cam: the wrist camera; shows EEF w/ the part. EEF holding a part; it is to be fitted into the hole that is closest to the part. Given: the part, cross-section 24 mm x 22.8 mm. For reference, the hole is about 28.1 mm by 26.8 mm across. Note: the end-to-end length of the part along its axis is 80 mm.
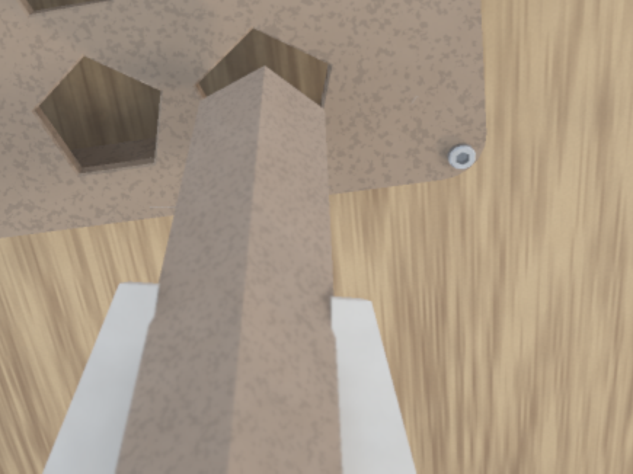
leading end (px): [260, 122]
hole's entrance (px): [265, 96]
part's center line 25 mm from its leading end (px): [253, 205]
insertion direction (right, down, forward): [0.06, -0.42, 0.91]
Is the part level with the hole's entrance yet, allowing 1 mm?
no
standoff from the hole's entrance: 11 mm
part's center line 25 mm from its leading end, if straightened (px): [257, 185]
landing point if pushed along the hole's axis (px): [262, 100]
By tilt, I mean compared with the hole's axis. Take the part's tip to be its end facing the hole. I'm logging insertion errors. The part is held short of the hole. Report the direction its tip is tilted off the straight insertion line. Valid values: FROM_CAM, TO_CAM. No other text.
TO_CAM
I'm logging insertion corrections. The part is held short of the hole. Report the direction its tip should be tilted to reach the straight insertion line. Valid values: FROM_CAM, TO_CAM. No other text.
FROM_CAM
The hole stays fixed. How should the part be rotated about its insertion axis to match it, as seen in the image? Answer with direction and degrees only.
counterclockwise 13 degrees
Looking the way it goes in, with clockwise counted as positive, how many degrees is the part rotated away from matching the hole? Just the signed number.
+13
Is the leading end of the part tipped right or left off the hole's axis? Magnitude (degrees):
1° right
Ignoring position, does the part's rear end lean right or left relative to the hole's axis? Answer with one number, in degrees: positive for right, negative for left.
-1
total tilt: 9°
